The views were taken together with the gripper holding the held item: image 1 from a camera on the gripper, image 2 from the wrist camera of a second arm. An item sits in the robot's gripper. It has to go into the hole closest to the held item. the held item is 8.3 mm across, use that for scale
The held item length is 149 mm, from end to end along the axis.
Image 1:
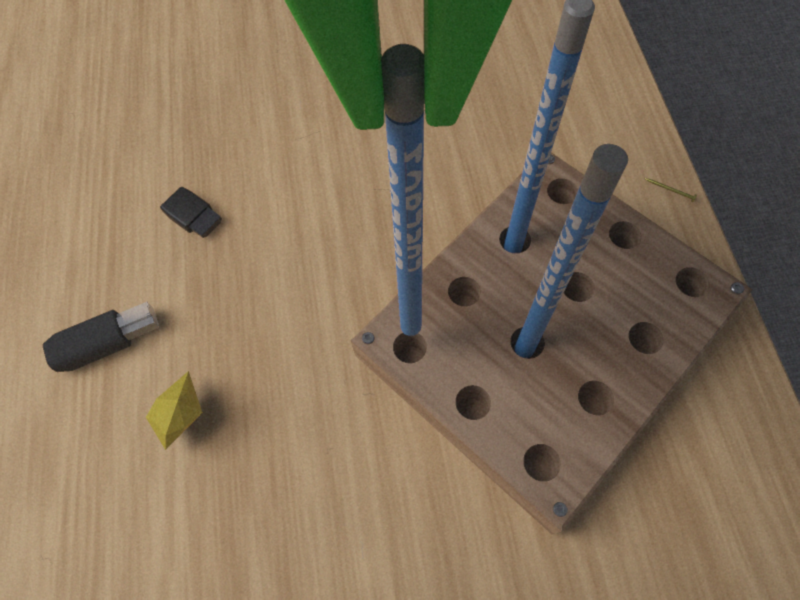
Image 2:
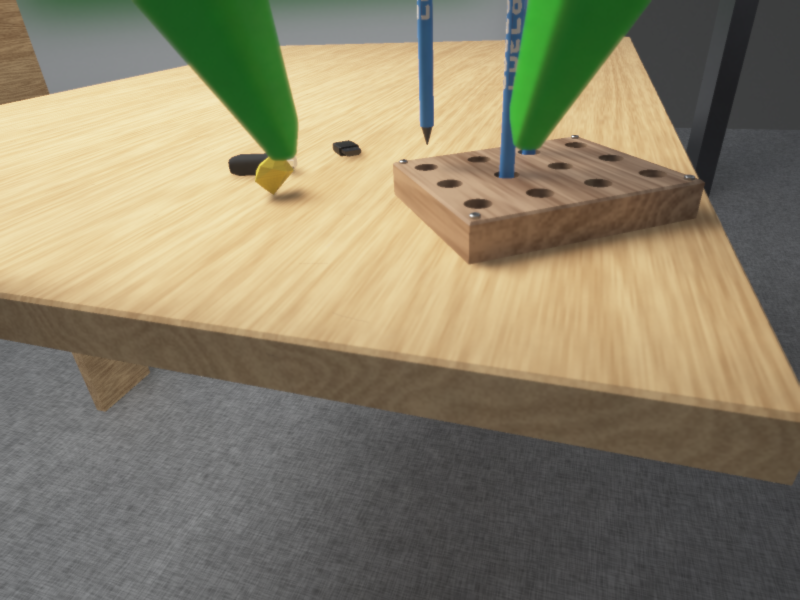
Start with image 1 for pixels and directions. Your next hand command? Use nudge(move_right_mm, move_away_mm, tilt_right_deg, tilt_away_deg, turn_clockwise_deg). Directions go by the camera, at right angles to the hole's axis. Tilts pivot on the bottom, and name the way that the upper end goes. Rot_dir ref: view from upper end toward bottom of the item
nudge(-0.9, 0.0, 0, 0, 0)
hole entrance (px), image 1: (409,347)
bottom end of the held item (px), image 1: (411,335)
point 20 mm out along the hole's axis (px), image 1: (408,330)
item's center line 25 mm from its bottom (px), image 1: (410,311)
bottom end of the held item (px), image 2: (427,144)
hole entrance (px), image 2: (426,167)
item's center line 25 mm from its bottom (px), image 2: (426,100)
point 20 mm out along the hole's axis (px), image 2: (425,133)
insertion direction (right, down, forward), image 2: [0.05, 0.86, 0.51]
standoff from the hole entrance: 13.6 mm
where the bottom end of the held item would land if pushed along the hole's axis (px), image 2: (427,167)
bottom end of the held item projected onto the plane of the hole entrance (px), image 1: (411,347)
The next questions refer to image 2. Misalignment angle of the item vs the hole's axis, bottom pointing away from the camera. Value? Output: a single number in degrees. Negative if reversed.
0
